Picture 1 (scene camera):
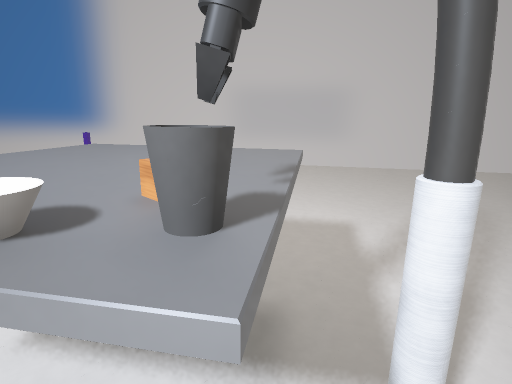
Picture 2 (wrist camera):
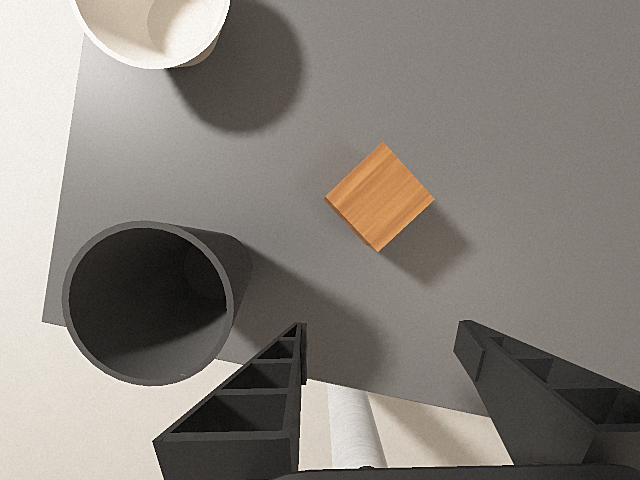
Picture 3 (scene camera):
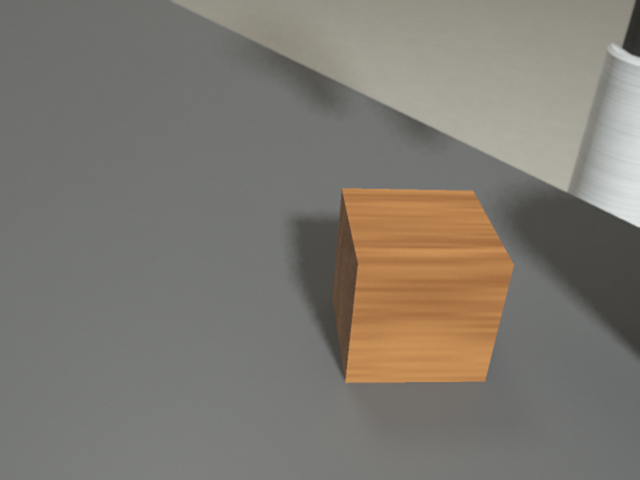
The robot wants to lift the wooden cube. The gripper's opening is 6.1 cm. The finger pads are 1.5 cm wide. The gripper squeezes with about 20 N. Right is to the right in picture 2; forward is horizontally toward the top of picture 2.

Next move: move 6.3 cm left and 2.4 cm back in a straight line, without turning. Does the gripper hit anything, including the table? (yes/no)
no
